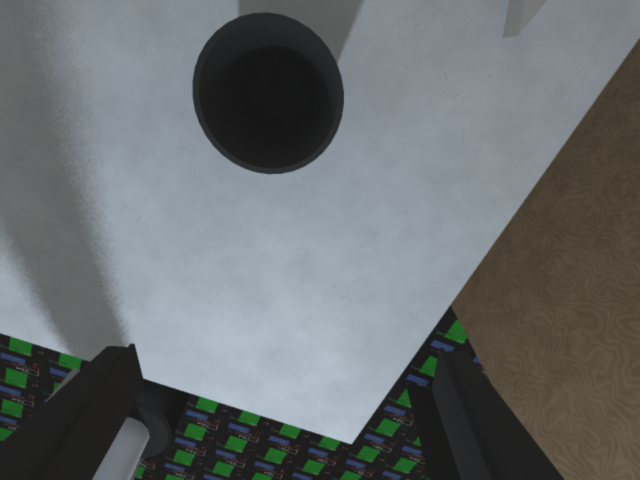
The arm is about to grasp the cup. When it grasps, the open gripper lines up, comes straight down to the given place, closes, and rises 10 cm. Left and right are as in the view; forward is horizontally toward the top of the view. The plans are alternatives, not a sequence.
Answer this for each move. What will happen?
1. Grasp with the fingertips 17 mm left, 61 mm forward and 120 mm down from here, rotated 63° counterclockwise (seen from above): The fingers miss it, and close on air.
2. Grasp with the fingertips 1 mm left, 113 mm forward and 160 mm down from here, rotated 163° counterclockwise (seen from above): The fingers miss it, and close on air.
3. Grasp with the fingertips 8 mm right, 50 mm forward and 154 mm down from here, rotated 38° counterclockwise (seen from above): A finger hits the cup on the way in.
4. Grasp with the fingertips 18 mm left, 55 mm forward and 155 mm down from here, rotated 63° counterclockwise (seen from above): A finger hits the cup on the way in.
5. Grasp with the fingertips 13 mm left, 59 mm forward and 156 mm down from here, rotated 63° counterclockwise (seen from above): It's held firmly, and lifts cleanly.
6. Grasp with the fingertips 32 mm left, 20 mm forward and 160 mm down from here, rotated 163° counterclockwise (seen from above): It slips out as the fingers close.
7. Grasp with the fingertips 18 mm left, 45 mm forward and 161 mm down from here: It's held firmly, and lifts cleanly.
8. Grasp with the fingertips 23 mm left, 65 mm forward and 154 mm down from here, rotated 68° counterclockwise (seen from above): It's held firmly, and lifts cleanly.
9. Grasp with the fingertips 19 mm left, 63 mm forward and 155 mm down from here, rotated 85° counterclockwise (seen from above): It's held firmly, and lifts cleanly.
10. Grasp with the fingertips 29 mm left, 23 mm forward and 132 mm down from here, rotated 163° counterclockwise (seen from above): It slips out as the fingers close.
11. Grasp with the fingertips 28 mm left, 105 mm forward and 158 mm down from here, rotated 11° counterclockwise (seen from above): It slips out as the fingers close.
